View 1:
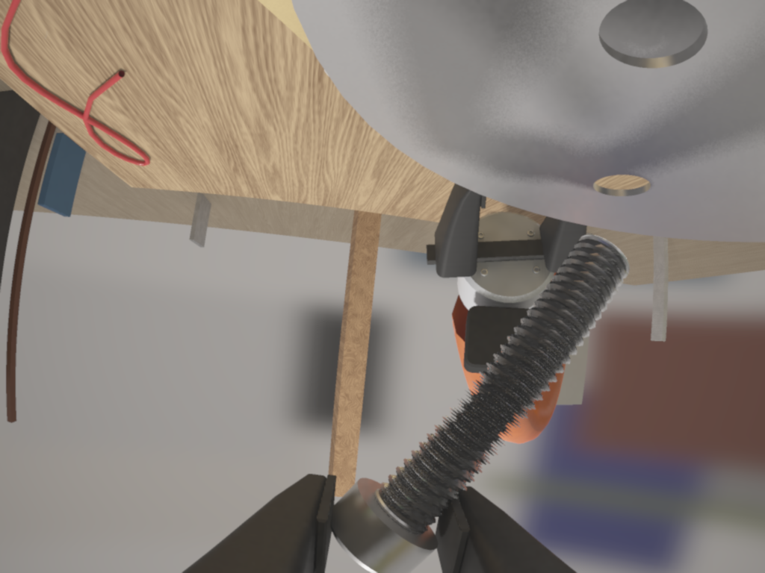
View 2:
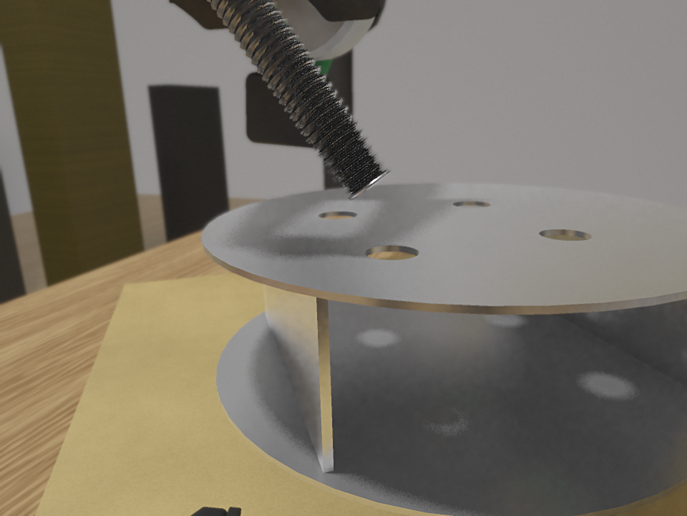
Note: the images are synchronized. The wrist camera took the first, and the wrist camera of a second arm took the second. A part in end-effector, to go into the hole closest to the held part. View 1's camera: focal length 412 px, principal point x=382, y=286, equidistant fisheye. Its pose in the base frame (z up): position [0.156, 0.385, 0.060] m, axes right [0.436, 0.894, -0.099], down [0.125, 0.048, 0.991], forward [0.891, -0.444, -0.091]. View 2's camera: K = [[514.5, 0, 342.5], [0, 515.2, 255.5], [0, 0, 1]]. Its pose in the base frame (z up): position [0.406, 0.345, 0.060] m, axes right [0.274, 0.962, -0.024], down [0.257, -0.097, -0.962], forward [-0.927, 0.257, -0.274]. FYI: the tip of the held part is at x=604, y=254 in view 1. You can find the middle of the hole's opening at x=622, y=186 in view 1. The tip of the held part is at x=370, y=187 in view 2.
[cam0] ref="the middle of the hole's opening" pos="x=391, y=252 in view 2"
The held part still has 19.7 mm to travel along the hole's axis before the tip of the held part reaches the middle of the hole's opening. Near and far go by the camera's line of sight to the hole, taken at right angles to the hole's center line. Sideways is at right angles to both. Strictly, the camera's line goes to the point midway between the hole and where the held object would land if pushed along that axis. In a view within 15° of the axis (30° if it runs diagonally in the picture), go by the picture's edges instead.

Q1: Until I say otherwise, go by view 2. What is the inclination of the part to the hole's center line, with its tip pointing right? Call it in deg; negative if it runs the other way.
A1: 34

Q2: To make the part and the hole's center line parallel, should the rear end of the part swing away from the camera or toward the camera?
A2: toward
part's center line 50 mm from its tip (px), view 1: x=485, y=417
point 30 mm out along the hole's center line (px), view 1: x=623, y=297
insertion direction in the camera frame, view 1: [0.10, -0.99, 0.09]
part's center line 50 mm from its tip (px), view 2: x=270, y=42
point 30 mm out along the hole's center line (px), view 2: x=392, y=151
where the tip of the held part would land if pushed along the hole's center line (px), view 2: x=371, y=251
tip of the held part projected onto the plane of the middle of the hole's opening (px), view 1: x=603, y=181
